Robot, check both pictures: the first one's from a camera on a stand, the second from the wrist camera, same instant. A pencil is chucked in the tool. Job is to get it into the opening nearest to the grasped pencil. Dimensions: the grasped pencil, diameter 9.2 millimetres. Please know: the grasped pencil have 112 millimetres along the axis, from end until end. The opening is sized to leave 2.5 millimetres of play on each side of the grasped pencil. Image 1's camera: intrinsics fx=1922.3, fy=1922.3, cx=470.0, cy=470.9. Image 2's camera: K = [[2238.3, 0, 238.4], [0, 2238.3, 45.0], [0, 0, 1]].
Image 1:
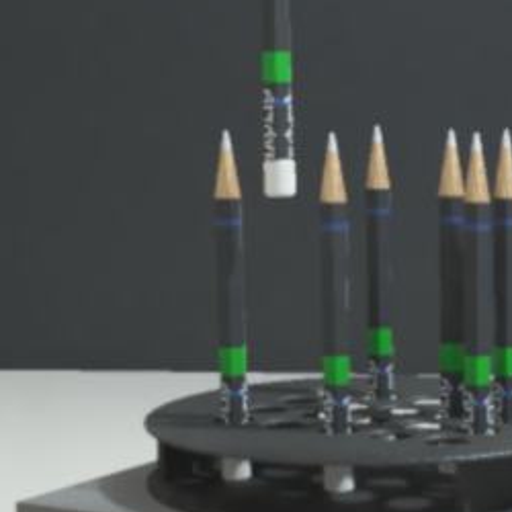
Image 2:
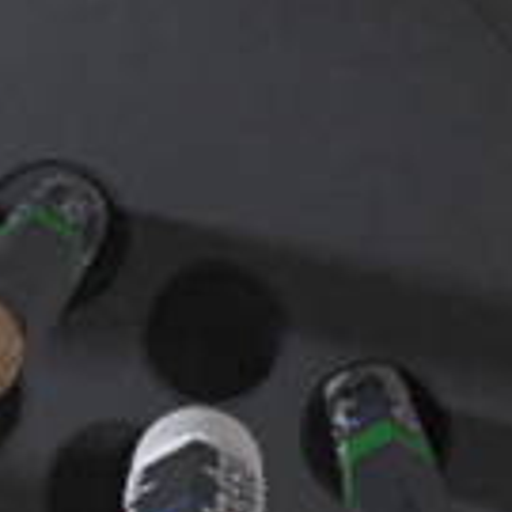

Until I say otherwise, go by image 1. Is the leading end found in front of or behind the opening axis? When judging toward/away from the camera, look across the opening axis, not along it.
in front

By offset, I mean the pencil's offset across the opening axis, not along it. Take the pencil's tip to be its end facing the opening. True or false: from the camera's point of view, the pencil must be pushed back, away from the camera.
True

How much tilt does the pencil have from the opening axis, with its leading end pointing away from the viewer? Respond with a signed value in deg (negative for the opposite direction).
0
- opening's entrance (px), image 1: [285, 423]
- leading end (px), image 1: [280, 196]
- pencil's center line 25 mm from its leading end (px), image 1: [278, 114]
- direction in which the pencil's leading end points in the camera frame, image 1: [0.00, 0.98, 0.21]
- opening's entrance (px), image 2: [214, 335]
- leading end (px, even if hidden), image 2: [198, 468]
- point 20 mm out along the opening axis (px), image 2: [212, 369]
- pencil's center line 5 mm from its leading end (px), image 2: [196, 484]
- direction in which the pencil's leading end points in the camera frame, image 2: [0.00, -0.03, 1.00]
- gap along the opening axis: 72.5 mm
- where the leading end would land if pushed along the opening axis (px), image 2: [211, 316]
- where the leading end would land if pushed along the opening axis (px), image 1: [285, 424]
